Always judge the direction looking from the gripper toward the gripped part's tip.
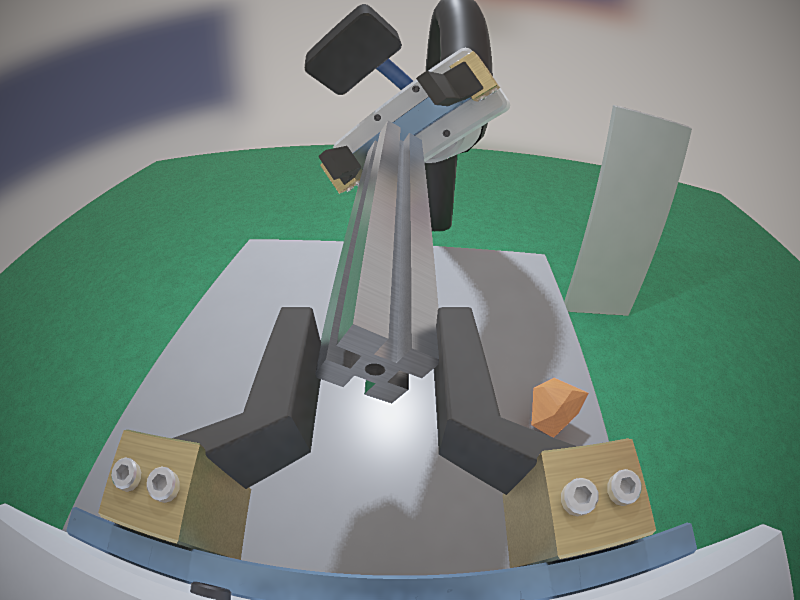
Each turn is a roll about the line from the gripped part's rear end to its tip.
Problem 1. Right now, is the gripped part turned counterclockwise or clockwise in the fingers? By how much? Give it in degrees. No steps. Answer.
Clockwise, 32°
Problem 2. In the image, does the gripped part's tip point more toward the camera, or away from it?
Away
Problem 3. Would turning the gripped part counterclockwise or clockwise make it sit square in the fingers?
Counterclockwise
